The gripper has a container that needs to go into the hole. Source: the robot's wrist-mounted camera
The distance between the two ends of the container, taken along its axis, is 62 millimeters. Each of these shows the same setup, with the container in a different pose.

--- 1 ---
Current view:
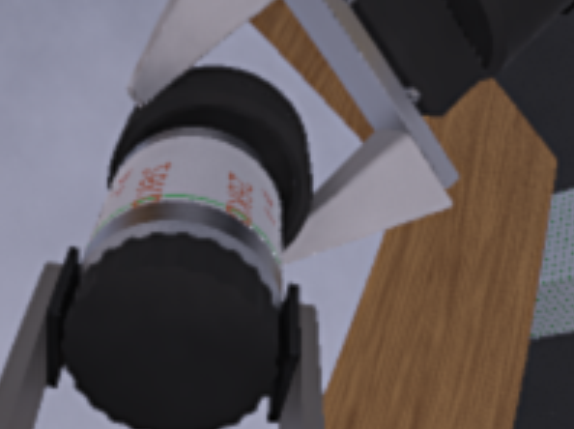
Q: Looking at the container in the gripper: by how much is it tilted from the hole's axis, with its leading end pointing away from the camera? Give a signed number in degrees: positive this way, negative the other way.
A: -0.2

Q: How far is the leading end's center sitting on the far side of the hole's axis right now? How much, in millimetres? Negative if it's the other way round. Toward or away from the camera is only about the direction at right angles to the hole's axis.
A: -1.3
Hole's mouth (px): (209, 190)
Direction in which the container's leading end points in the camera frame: [0.00, -0.52, 0.85]
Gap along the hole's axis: 11.4 mm

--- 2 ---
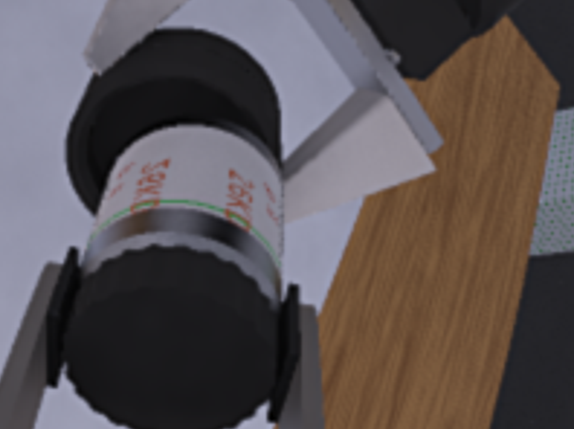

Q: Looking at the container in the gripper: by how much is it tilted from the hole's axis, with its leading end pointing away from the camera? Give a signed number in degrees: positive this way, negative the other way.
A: 0.1

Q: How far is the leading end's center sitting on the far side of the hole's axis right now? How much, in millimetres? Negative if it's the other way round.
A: 3.1
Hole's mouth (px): (172, 163)
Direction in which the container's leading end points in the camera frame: [0.02, -0.62, 0.79]
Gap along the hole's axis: 4.2 mm

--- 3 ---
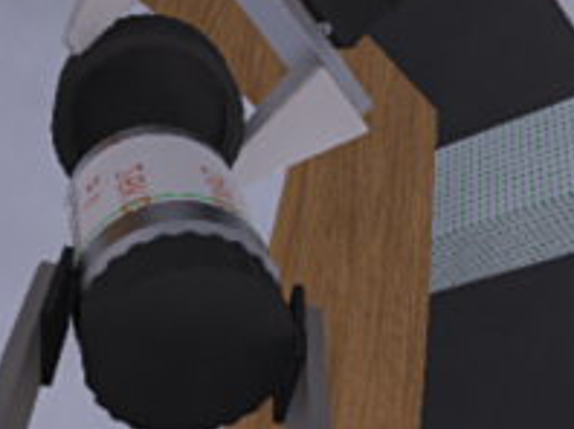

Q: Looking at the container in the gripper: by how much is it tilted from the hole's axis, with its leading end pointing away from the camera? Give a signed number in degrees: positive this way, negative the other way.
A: -0.9

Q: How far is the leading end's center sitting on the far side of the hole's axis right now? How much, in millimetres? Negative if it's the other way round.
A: 7.5
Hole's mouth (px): (148, 128)
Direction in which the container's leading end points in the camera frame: [-0.25, -0.53, 0.81]
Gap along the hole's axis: 29.7 mm

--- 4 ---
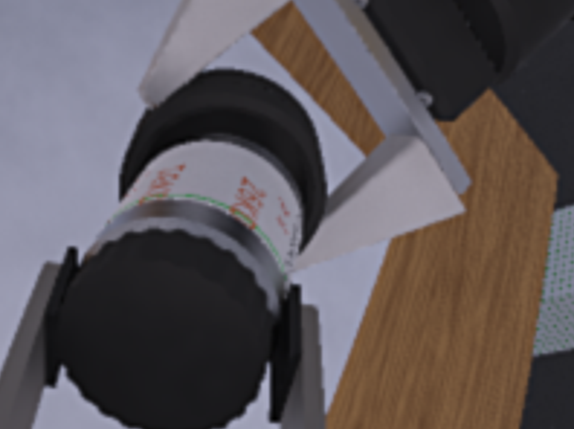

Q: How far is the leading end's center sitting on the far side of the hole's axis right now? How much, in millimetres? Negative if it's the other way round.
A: 0.6
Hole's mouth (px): (222, 193)
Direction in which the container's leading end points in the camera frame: [0.13, -0.48, 0.87]
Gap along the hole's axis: 8.9 mm
